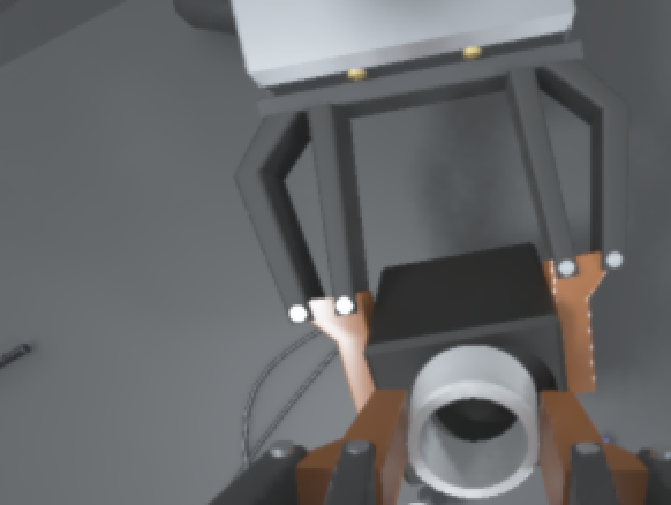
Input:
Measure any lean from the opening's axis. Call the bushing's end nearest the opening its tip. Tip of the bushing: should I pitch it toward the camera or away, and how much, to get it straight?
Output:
Toward, 8°

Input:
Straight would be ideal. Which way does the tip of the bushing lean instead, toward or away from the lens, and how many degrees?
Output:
Away from the lens, 8°

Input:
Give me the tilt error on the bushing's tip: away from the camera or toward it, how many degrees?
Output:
Away from the camera, 8°

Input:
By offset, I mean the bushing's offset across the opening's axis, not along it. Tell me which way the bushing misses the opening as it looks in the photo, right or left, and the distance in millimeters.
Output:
Left, 7 millimeters

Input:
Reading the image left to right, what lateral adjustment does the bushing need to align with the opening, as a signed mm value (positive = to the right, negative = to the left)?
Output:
+7 mm

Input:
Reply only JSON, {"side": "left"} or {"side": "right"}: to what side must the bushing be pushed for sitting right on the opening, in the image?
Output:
{"side": "right"}

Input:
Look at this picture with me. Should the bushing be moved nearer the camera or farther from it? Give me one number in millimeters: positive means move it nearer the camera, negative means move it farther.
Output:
-9 mm
